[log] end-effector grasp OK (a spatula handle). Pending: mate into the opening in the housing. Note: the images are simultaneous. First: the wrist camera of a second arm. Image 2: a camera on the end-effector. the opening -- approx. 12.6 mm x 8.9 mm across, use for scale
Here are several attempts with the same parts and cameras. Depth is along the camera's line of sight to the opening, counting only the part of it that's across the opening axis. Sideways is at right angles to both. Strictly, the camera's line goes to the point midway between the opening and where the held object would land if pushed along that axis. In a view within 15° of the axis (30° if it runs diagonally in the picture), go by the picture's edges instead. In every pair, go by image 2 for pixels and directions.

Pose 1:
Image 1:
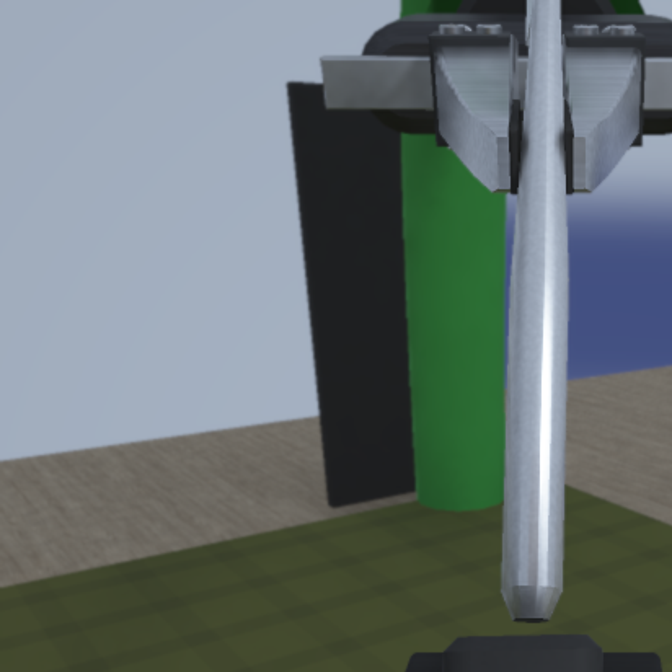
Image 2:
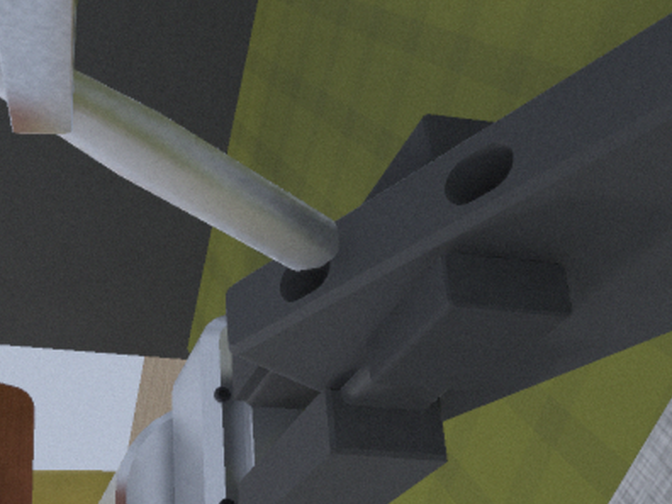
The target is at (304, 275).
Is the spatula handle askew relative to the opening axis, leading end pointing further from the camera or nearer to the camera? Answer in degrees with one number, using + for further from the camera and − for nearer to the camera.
4
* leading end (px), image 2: (324, 252)
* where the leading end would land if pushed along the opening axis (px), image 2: (334, 257)

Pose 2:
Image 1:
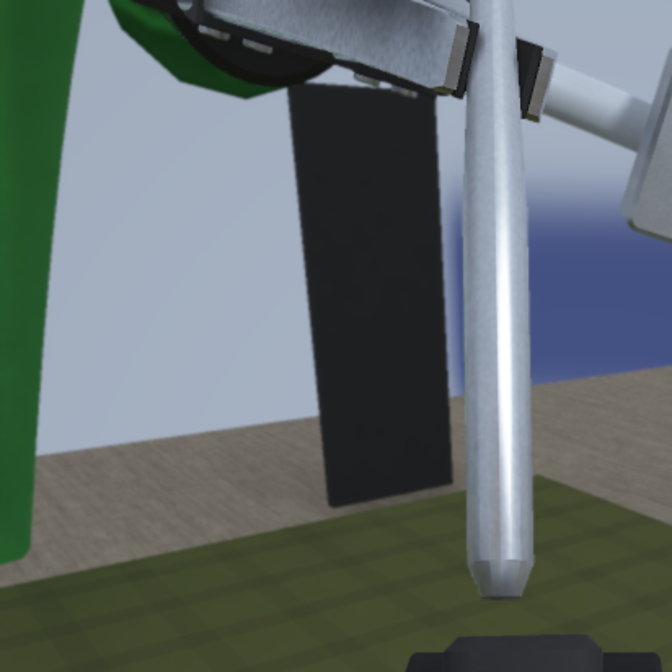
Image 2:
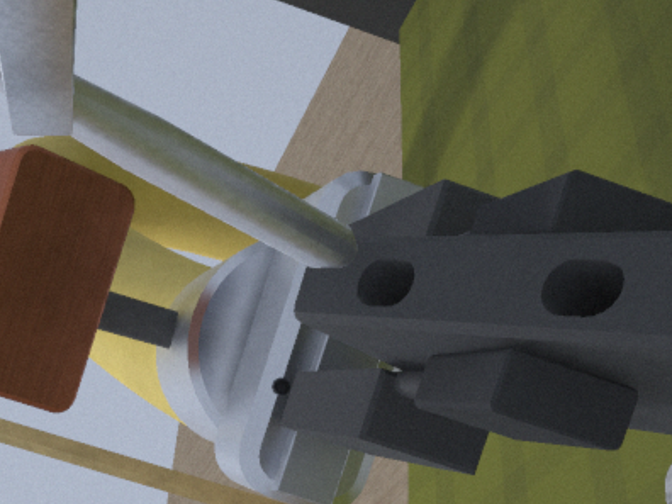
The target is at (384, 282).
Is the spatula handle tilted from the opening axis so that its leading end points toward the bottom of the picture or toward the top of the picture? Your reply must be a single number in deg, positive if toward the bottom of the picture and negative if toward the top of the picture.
0
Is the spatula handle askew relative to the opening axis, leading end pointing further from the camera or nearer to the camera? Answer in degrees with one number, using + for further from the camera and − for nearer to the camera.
0
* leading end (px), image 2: (342, 254)
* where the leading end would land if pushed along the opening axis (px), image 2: (359, 264)

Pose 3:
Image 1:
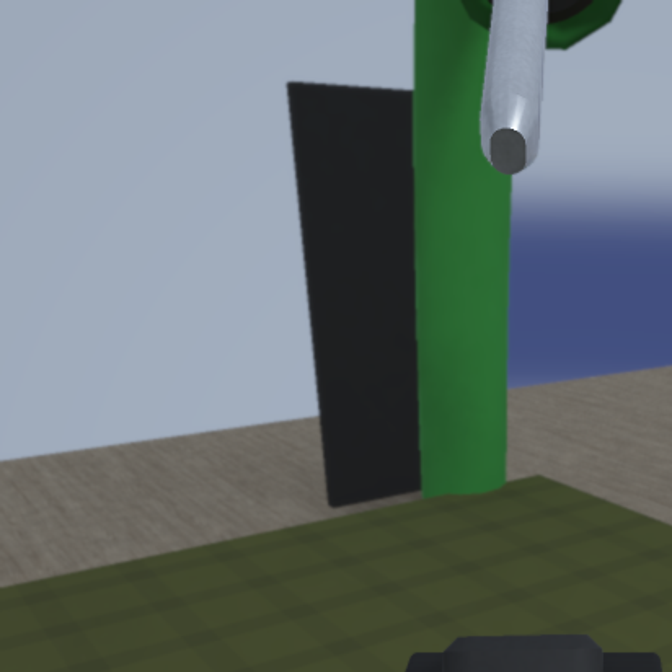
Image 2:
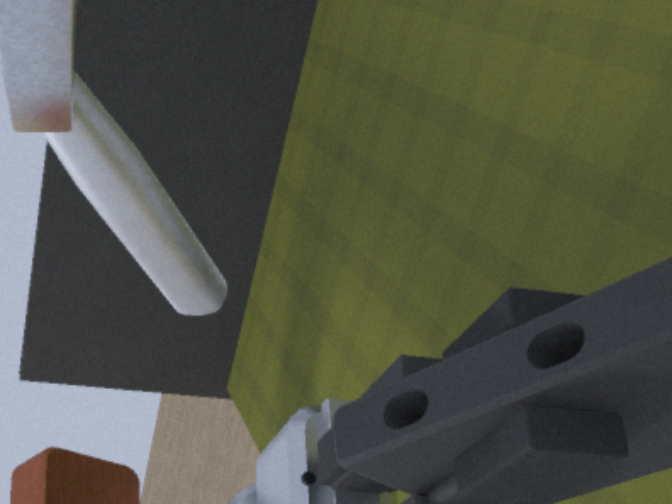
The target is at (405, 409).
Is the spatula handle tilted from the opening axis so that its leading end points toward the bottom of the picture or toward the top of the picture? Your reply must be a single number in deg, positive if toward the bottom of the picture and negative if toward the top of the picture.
15
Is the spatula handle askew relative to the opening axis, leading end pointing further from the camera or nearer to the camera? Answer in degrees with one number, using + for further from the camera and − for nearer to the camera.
22
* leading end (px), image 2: (206, 303)
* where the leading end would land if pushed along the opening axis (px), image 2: (406, 401)

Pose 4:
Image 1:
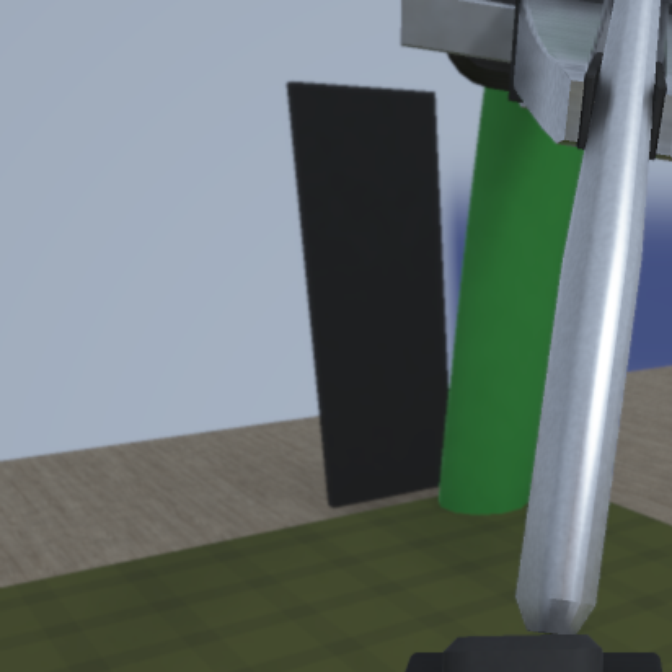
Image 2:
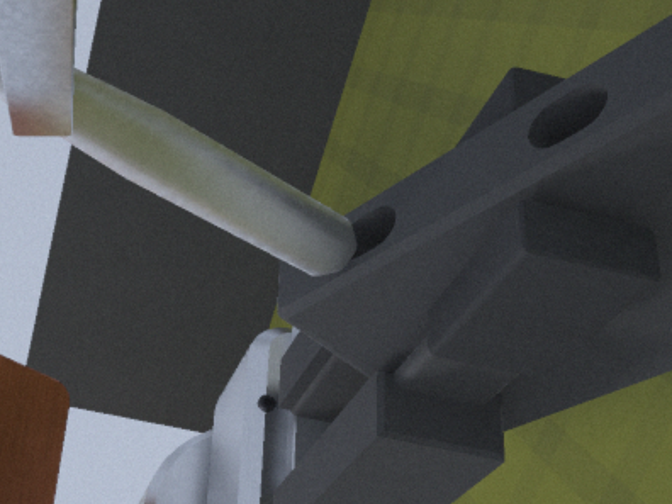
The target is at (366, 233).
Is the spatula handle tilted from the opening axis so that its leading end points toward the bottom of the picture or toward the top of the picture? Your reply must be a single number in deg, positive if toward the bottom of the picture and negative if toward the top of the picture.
-6
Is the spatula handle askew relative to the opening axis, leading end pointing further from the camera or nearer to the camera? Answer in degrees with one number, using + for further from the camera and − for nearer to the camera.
7
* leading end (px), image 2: (342, 254)
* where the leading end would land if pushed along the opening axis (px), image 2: (344, 256)

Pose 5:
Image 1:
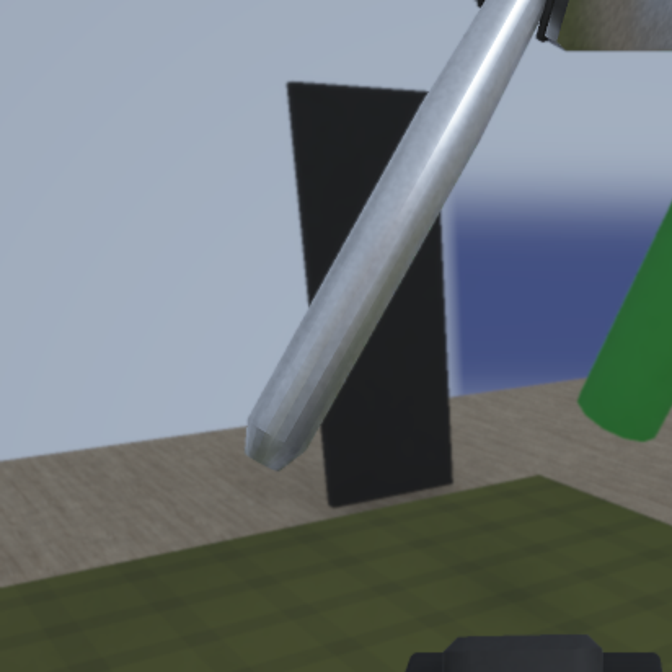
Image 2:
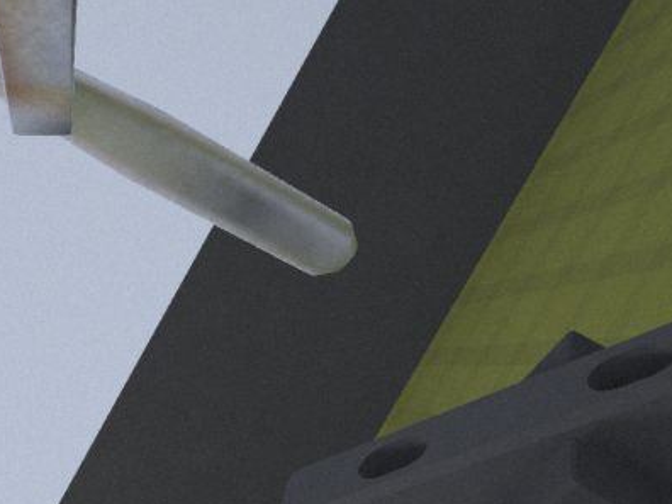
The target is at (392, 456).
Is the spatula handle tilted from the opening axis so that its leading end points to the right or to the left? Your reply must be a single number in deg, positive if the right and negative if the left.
20
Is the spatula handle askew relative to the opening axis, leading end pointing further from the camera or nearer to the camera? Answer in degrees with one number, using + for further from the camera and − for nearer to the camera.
27
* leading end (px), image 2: (342, 254)
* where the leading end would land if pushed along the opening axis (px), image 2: (406, 354)

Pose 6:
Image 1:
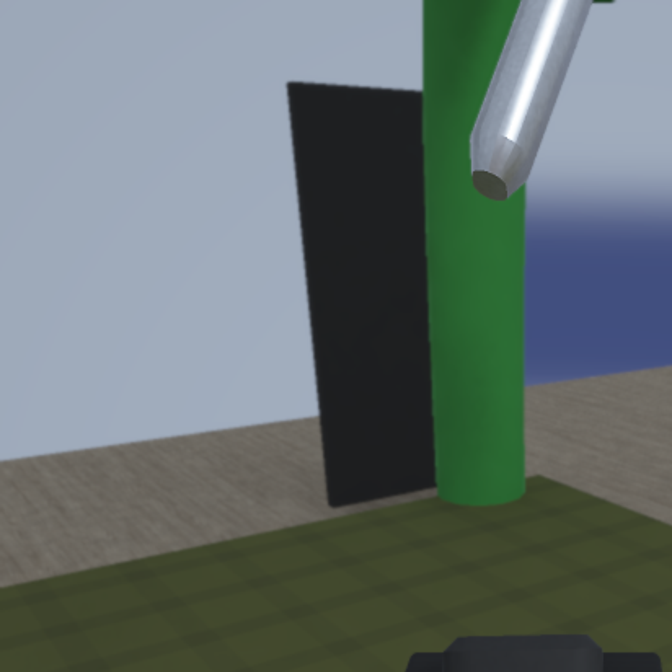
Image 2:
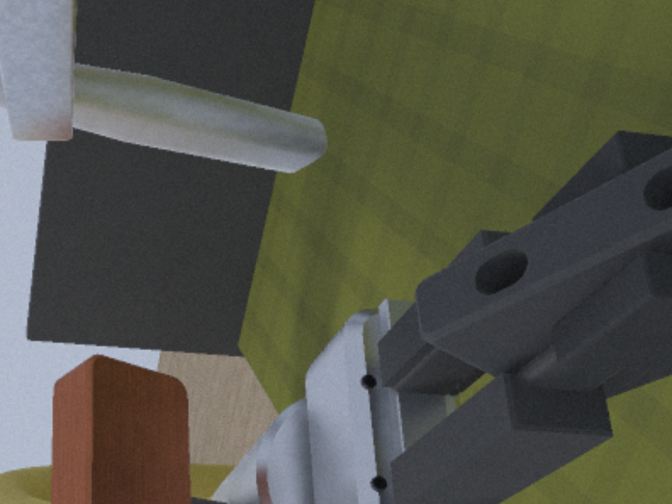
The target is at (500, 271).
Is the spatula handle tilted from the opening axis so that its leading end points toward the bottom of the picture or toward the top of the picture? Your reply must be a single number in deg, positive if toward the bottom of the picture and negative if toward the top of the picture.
-11
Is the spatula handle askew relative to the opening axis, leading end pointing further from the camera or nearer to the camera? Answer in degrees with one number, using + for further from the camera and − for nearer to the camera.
17
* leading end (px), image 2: (312, 148)
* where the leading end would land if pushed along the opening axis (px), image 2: (489, 259)
